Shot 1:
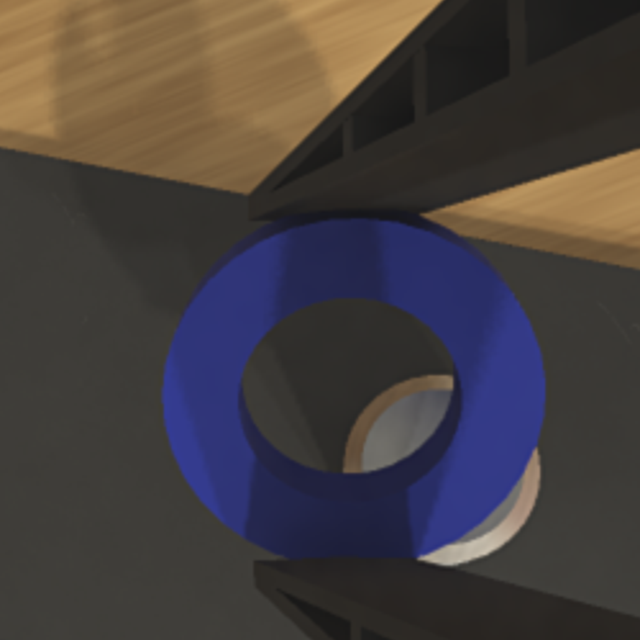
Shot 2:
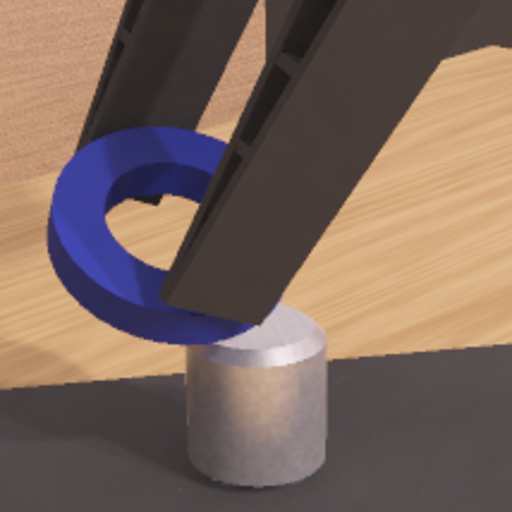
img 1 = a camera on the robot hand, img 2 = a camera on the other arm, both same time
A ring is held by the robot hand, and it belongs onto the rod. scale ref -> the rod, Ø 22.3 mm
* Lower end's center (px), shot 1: (346, 378)
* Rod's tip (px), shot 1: (441, 466)
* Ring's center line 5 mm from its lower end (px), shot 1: (347, 394)
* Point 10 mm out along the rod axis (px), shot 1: (450, 456)
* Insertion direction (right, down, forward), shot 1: [0.21, 0.17, 0.96]
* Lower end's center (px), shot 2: (168, 247)
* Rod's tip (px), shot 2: (255, 325)
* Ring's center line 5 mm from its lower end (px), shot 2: (174, 226)
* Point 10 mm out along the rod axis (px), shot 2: (254, 266)
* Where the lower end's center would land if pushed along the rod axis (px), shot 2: (170, 318)
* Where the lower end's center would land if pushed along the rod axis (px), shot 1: (345, 397)
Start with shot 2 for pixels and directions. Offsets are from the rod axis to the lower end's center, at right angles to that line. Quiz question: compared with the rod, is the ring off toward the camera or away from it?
Away from it
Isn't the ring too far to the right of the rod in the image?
No
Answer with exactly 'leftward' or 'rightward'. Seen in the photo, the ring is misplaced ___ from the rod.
leftward
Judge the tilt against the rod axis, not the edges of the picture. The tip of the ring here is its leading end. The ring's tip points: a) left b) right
a
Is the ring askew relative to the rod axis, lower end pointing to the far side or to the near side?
Far side
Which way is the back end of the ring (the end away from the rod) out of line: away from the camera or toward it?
Toward it
